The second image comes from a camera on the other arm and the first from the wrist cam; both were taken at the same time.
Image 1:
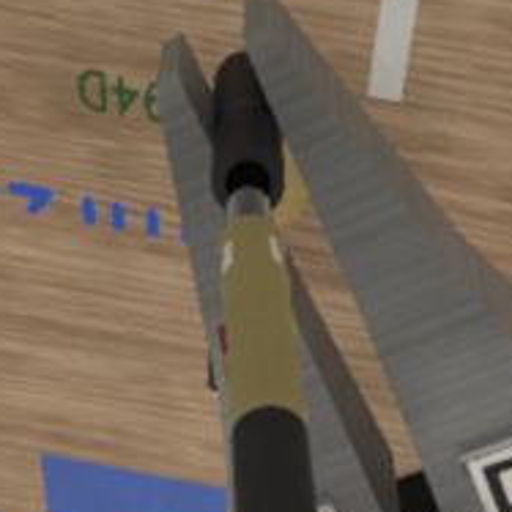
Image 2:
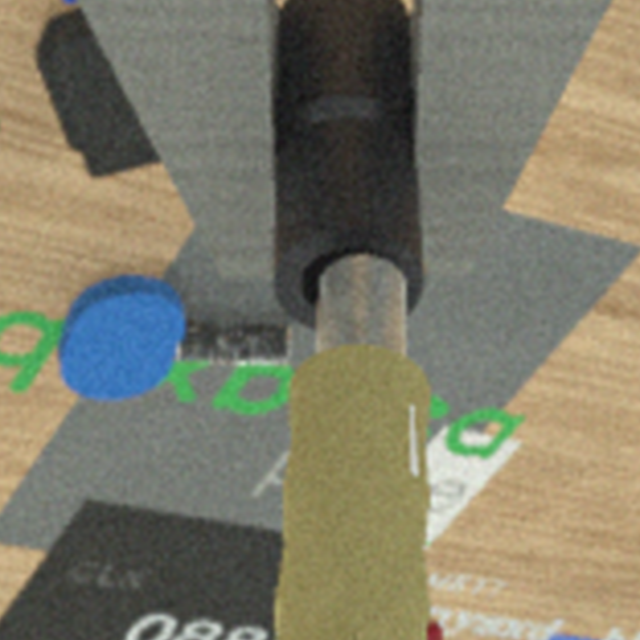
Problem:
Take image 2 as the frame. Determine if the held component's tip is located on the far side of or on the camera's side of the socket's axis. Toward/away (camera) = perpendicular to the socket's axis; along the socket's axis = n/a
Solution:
Camera's side
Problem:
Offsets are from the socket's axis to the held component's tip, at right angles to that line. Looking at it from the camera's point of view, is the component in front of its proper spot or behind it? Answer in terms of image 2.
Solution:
front
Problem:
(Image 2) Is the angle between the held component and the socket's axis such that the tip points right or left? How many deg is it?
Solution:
2.4 deg right
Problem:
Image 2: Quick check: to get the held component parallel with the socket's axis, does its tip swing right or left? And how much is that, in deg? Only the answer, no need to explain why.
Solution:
2.4 deg left
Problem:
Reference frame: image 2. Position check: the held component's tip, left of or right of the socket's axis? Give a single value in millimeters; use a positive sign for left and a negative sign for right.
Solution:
-0.8
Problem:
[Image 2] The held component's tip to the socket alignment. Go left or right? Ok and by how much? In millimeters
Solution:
0.8 mm left
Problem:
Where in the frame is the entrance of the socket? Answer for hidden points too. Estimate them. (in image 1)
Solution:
(248,183)
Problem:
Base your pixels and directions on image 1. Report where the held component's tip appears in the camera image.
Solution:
(248,206)
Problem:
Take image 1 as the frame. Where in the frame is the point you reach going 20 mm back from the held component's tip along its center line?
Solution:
(258,315)
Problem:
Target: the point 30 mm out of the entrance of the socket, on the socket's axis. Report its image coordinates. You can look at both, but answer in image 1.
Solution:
(249,353)
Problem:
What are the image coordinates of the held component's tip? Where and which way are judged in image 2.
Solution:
(363,284)
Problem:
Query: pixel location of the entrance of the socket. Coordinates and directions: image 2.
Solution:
(348,283)
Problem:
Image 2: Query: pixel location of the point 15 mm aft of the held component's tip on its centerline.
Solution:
(356,501)
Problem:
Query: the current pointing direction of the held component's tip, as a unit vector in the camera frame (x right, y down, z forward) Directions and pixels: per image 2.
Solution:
[0.03, -0.71, 0.71]
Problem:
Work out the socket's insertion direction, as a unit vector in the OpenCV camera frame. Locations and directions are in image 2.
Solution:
[-0.01, -0.72, 0.69]
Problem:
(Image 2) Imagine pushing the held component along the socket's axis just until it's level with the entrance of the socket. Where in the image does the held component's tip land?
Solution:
(362,263)
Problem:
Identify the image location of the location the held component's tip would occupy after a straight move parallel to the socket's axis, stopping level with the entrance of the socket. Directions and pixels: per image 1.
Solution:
(248,198)
